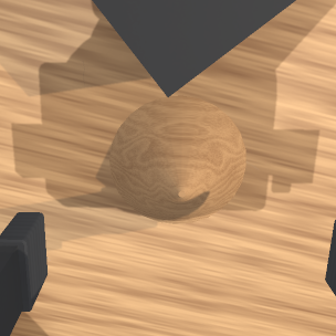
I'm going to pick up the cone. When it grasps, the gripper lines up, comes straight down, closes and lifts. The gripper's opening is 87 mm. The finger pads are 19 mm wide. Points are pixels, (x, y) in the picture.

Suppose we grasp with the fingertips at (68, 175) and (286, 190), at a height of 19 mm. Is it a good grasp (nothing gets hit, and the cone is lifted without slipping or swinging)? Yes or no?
No
